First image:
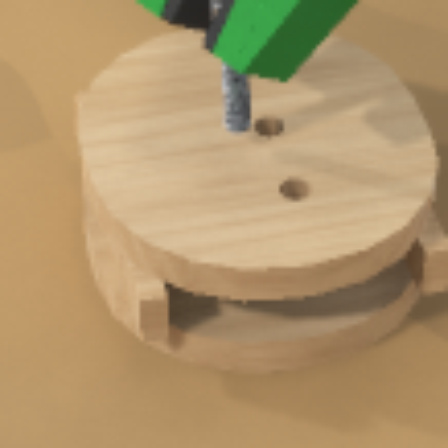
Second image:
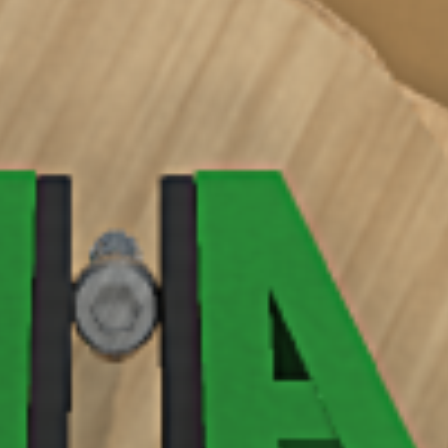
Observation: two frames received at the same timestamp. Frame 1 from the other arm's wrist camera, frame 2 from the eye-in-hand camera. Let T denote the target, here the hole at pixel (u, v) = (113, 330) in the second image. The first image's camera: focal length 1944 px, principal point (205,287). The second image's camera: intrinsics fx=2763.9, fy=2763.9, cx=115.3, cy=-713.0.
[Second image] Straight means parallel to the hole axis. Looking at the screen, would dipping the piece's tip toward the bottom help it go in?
No
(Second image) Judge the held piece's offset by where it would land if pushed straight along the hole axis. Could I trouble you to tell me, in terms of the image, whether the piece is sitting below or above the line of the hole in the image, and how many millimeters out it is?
Above, 5 mm
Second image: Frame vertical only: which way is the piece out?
Toward the top
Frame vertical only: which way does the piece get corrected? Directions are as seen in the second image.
Toward the bottom
